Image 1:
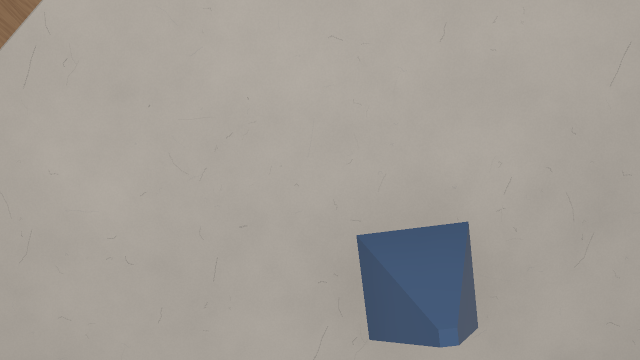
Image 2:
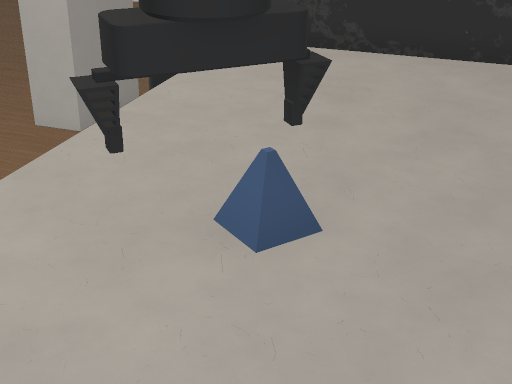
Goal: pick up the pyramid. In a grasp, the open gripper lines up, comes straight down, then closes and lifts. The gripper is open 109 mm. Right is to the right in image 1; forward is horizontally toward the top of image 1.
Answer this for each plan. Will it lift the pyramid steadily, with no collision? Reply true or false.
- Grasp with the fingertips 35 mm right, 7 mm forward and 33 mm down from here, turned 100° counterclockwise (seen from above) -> true
